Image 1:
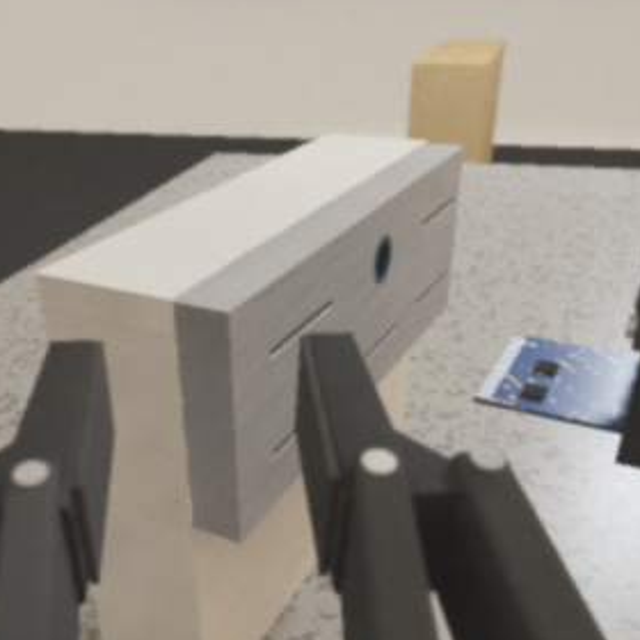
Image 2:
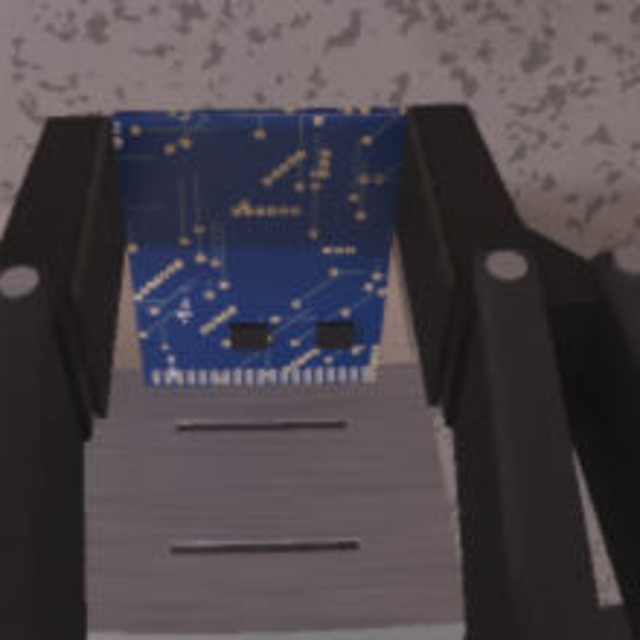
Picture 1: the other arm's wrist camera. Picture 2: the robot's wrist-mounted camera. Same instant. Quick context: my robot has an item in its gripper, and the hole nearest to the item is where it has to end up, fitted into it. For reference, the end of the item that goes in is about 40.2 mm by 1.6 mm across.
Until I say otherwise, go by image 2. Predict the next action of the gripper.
Shift the item 0.7 mm right and 0.7 mm toward the camera. Then push it straight in.
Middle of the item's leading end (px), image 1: (493, 365)
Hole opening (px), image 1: (304, 326)
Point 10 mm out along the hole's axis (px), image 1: (335, 332)
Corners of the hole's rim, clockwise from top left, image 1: (271, 350), (332, 298), (332, 305), (271, 357)
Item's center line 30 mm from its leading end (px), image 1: (617, 389)
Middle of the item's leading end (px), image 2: (260, 381)
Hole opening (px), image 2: (265, 547)
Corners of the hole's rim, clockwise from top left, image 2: (171, 543), (359, 539), (359, 548), (171, 552)
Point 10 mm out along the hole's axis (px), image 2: (265, 523)
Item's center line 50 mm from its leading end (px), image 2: (259, 147)
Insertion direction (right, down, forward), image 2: [-0.02, 0.77, 0.63]
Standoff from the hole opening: 55.5 mm
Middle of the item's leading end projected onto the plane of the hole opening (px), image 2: (262, 544)
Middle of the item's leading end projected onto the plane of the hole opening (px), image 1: (305, 327)
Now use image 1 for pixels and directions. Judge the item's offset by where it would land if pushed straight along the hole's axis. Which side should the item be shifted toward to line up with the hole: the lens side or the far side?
the lens side
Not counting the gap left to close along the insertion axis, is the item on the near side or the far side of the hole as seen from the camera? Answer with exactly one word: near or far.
far
